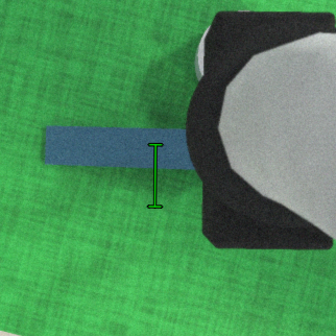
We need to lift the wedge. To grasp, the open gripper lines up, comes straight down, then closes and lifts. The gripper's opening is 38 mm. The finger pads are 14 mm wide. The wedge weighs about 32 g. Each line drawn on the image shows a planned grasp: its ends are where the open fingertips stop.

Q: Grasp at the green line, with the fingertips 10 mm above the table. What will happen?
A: A finger hits the wedge on the way in.
